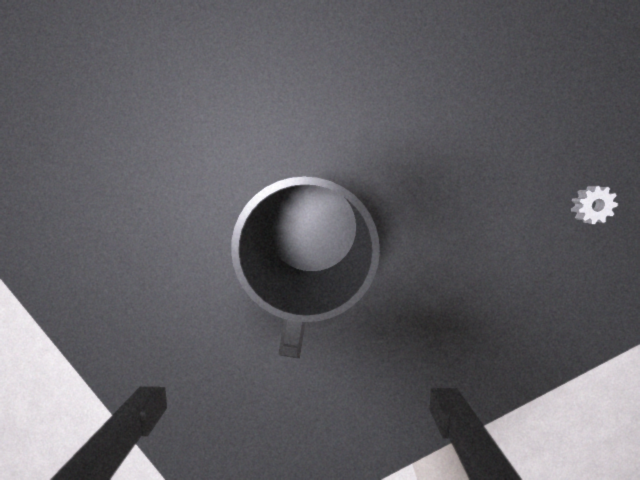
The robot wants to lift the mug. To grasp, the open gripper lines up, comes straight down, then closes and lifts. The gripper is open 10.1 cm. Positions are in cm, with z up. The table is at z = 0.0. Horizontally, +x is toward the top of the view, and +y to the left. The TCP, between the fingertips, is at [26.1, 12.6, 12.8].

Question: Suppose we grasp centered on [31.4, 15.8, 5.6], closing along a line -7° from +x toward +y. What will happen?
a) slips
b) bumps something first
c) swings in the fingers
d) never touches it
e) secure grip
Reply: a
